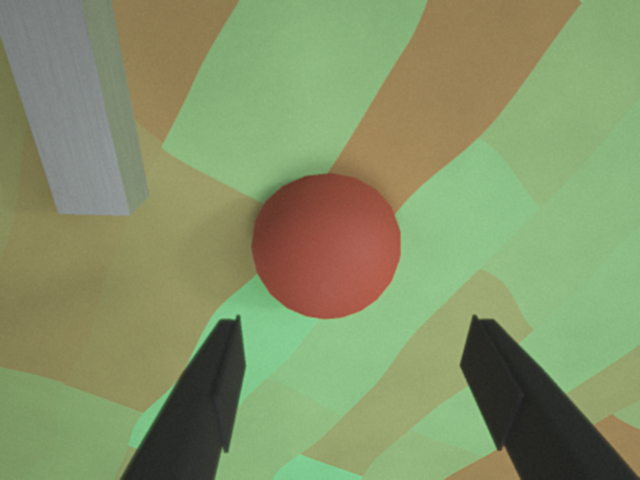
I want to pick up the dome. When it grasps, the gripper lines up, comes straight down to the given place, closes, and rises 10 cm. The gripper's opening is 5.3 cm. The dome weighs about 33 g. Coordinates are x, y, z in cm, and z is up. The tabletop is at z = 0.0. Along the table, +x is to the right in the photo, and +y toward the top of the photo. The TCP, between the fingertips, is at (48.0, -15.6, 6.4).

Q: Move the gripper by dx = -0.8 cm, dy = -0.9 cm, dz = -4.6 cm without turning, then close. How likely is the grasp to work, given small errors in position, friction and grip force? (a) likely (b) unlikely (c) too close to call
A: b

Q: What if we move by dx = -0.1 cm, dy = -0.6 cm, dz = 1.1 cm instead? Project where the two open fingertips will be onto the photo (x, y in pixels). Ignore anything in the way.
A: (233, 400) and (474, 398)

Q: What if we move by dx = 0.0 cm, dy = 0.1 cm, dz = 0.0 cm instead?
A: (243, 337) and (466, 336)

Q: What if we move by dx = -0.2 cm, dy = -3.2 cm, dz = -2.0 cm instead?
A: (257, 371) and (418, 371)

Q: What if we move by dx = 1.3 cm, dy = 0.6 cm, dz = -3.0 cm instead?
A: (300, 255) and (474, 255)

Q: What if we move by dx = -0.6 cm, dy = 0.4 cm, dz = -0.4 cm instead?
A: (221, 314) and (438, 314)

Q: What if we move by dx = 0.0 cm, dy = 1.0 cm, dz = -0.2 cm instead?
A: (241, 302) and (470, 301)

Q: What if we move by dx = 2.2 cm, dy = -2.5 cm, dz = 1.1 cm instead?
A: (336, 449) and (551, 448)

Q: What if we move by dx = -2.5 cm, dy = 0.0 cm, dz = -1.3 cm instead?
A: (157, 306) and (354, 306)
